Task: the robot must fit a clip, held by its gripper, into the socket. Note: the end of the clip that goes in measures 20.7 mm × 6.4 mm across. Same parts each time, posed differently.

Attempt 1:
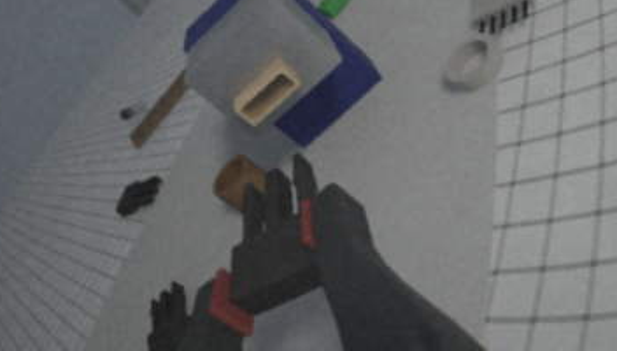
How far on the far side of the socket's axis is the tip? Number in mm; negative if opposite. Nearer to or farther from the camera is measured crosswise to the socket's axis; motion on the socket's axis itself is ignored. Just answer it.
-6
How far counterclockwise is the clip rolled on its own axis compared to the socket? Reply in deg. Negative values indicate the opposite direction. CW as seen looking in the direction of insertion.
-7.3
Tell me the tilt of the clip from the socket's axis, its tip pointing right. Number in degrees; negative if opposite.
+5.2
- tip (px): (278, 176)
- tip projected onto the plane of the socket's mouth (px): (261, 83)
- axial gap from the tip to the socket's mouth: 56 mm

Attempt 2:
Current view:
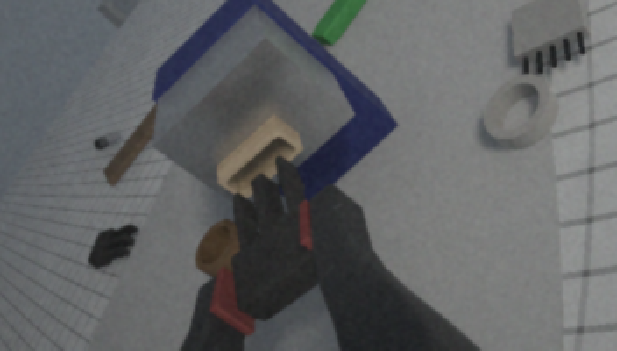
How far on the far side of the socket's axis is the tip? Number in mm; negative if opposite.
0
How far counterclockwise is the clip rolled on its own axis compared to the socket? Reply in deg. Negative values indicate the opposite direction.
0.0
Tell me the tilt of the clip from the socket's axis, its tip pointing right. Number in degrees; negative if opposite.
0.0
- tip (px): (263, 181)
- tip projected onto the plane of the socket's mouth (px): (260, 166)
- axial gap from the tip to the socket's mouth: 7 mm

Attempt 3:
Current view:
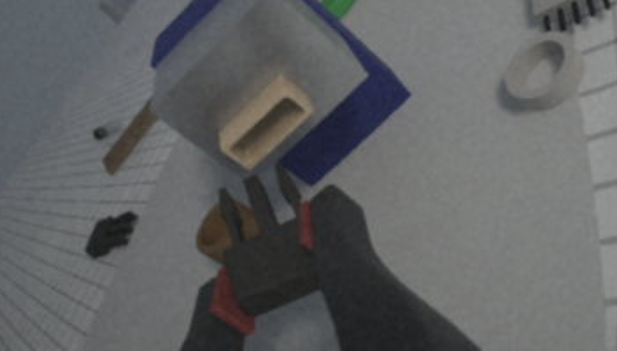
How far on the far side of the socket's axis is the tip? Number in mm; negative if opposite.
+16
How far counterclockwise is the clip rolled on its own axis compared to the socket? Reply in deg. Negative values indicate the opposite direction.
-23.7
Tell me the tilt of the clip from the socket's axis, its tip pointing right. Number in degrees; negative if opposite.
-5.3
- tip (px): (253, 184)
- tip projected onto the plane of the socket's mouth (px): (253, 181)
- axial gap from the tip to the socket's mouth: 1 mm

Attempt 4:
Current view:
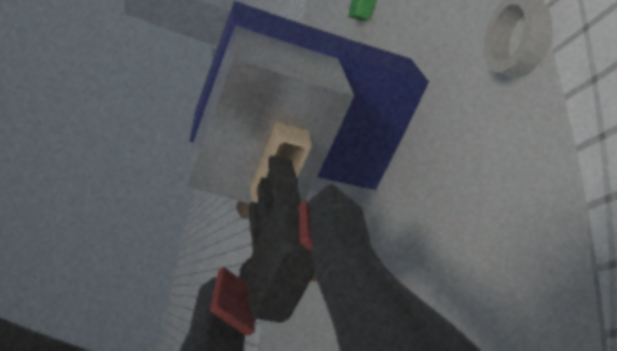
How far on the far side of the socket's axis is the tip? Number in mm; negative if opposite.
-5
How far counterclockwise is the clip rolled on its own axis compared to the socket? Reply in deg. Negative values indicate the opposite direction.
+0.1
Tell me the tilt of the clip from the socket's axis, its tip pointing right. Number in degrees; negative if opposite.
-1.5
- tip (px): (269, 184)
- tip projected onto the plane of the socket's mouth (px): (268, 162)
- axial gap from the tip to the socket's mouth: 11 mm
